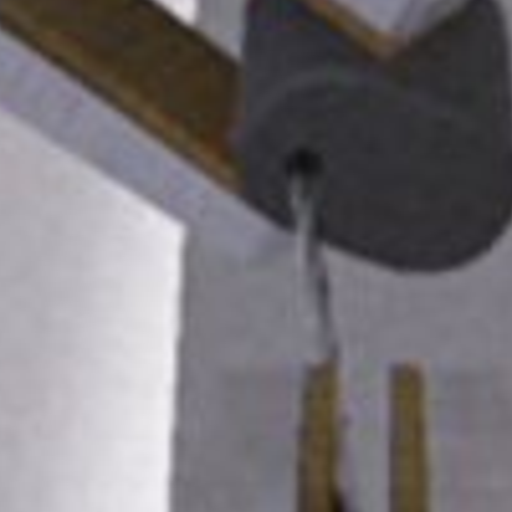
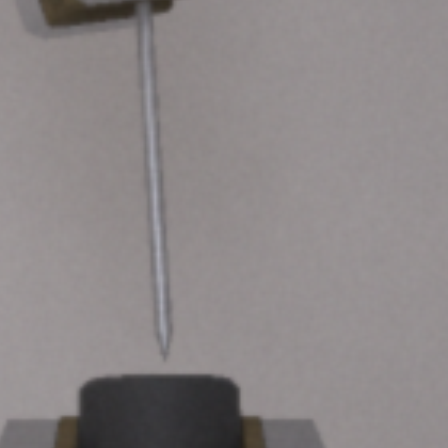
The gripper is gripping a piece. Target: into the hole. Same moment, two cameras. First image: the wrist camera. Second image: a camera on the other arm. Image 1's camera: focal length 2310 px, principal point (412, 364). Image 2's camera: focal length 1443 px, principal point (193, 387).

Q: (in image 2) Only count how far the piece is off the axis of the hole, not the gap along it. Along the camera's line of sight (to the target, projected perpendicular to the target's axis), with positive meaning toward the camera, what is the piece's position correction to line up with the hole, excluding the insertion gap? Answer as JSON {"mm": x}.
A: {"mm": -1}
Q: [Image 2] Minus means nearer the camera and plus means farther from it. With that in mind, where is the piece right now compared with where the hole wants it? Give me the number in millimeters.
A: -1 mm
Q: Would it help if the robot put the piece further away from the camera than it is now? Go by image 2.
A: Yes
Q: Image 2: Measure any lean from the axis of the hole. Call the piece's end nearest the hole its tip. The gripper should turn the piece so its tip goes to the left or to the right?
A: So the tip goes to the left.
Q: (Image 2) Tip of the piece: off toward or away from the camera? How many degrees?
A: Toward, 5°
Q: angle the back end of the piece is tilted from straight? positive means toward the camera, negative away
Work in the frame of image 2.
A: -5°
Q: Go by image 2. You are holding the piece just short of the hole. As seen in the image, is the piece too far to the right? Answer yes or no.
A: No
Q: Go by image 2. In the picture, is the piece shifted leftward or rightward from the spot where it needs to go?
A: It's shifted leftward.
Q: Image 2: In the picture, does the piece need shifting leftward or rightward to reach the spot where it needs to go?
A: It needs shifting rightward.
